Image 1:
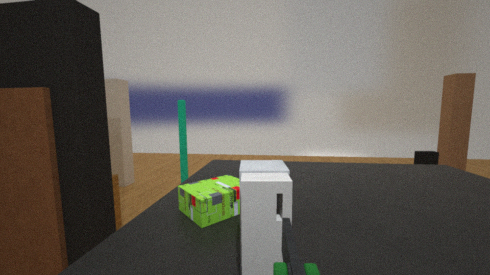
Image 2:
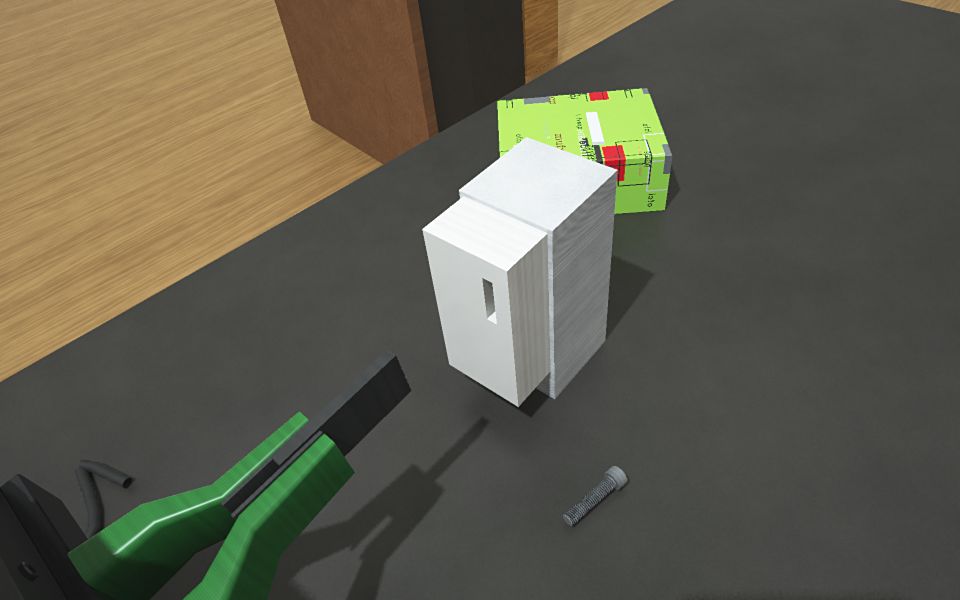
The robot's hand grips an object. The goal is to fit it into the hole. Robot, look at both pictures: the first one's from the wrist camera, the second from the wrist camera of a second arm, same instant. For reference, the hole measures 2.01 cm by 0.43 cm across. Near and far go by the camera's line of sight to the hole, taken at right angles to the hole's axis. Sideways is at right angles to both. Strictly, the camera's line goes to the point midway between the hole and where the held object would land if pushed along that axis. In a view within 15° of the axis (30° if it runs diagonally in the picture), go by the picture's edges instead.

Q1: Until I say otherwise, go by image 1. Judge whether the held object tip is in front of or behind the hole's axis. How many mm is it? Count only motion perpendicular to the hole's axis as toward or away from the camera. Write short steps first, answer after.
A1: Image 1: tip at (285, 234), hole at (279, 207)
Image 2: tip at (400, 370), hole at (489, 301)
Let g be the gap along the axis, d the offset away from image 1's camera, and s the offset to the right in image 1
s ≈ -1.5 mm
In image 1 it looks 13.8 mm out along the axis: 0.42 g + 0.91 d + 0.01 s = 13.8
In image 2 it looks 34.1 mm out along the axis: 0.87 g + 0.32 d - 0.39 s = 34.1
Solving: g = 39.7 mm, d = -3.1 mm
Answer: in front, 3.1 mm

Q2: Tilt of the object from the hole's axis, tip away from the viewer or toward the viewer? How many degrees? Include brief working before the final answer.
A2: If it were straight, the object would be seen about 31° from end-on
It's seen about 36° from end-on
Its back end leans 36 - 31 = 5° away from the viewer, so its tip points toward the viewer
Answer: toward, 5°

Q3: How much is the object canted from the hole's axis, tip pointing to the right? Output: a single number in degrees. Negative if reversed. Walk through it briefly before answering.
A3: Tip at (285, 234)
20 mm back along its center line: (290, 263)
If it were straight, that would be at (293, 259)
The difference has a component of 3.4 px to the left
At about 2.28 px/mm, that's 3.4 / 2.28 = 1.5 mm
Its back end leans asin(1.5 / 20) = 4° that way, so its tip points to the right
Answer: 4

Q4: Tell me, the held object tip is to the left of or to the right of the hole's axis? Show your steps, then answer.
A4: Tip at (285, 234), hole at (279, 207)
Gap along the axis ≈ 39.9 mm
Pushed straight in, it lands at (276, 203)
Its miss has a component of 2.2 px to the left
Scale that way ≈ 1.42 px/mm
Offset = 2.2 / 1.42 = 1.5 mm
Answer: left

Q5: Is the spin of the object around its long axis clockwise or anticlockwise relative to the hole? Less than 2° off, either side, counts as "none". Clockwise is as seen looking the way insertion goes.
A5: none
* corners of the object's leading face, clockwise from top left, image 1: (282, 217), (289, 217), (288, 250), (281, 250)
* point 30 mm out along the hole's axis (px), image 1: (286, 229)
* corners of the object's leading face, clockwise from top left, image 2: (387, 348), (396, 354), (411, 390), (403, 384)
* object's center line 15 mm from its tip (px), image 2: (364, 404)
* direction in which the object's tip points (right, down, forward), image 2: [0.66, -0.64, 0.40]
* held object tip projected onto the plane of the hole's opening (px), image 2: (483, 293)

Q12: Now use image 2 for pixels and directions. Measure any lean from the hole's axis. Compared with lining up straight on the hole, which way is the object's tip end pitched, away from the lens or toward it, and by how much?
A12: Toward the lens, 6°

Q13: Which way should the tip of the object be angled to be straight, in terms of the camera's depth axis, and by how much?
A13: Away from the camera, 6°
